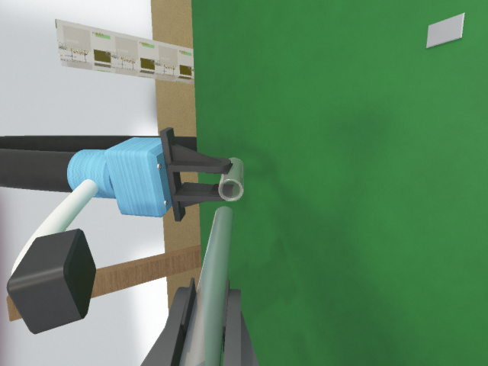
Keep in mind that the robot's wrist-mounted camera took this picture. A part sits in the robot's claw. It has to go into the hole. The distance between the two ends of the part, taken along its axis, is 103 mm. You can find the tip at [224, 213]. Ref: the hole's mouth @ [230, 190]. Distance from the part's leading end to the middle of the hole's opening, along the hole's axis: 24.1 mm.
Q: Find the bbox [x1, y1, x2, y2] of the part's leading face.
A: [216, 206, 233, 221]

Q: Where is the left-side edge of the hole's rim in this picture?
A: [221, 189]

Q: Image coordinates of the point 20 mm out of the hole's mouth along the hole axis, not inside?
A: [229, 203]

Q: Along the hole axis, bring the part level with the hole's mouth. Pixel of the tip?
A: [227, 197]

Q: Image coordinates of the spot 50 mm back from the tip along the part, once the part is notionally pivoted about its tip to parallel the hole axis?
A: [216, 267]

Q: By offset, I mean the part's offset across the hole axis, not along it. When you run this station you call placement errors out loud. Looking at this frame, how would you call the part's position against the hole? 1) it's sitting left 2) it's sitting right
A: 1

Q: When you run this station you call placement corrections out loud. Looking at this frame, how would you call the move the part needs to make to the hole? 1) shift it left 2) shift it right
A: 2

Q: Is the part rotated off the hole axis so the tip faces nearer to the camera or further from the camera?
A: further

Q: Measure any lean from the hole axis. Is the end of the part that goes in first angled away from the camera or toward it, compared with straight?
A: away

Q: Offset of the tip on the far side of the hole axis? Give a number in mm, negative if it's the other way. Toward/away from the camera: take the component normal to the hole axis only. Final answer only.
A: 6
